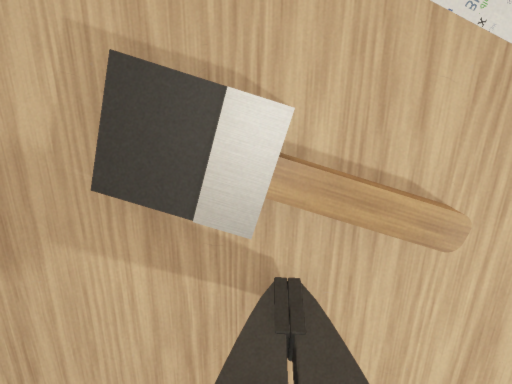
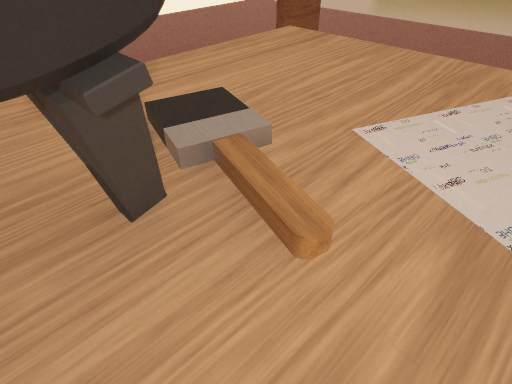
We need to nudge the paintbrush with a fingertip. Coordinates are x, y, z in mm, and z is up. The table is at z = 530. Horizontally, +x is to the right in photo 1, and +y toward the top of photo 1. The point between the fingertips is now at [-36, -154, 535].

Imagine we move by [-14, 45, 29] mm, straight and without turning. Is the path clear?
Yes
